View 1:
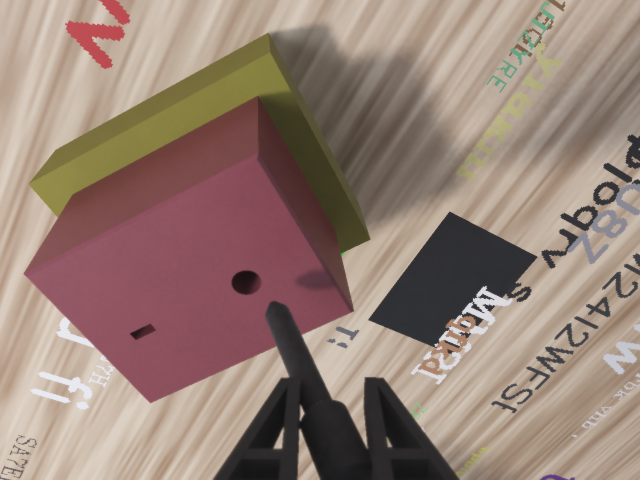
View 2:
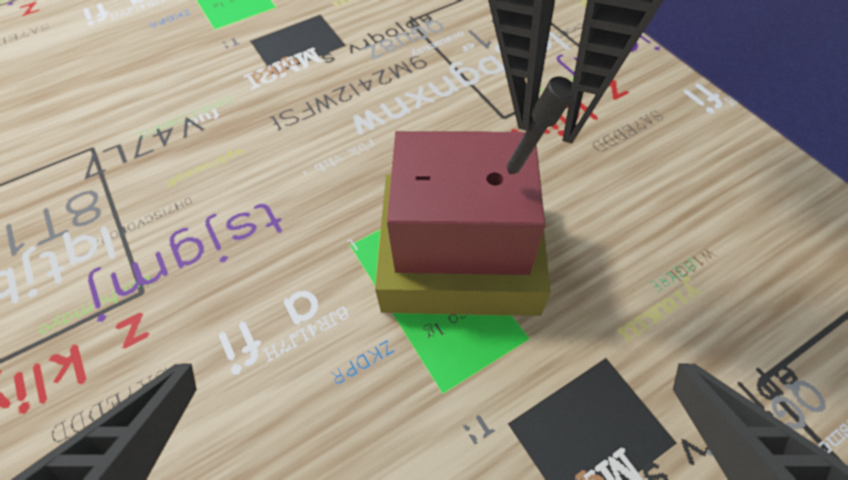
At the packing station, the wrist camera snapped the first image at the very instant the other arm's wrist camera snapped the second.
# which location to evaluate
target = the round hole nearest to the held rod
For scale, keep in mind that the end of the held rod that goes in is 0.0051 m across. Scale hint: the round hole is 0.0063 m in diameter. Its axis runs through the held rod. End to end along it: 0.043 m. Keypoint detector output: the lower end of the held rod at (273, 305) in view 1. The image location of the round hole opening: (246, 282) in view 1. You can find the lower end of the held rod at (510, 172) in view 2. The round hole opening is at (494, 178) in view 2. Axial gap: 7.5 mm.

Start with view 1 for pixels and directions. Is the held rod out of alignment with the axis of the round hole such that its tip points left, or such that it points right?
Left
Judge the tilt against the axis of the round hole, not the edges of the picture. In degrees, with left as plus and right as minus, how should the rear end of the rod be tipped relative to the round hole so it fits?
+13.6°
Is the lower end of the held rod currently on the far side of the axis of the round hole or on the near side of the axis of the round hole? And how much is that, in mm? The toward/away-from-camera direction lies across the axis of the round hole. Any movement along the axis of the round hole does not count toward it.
Far side, 0.3 mm
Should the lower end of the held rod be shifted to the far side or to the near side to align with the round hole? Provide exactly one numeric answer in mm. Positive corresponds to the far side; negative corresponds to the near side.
-0.3
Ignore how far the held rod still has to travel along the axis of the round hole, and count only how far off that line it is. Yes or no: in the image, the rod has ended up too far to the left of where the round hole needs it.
No
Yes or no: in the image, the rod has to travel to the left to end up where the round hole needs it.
Yes
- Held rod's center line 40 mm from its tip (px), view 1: (345, 467)
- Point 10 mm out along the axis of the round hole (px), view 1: (245, 312)
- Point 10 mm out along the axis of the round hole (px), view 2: (497, 160)
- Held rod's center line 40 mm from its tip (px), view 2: (558, 94)
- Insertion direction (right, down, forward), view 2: [0.03, 0.53, 0.85]
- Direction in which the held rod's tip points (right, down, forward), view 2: [-0.17, 0.42, 0.89]
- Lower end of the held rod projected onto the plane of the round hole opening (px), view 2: (508, 185)
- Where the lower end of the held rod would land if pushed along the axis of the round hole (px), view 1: (272, 283)
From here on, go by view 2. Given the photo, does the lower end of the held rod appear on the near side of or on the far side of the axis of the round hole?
Near side
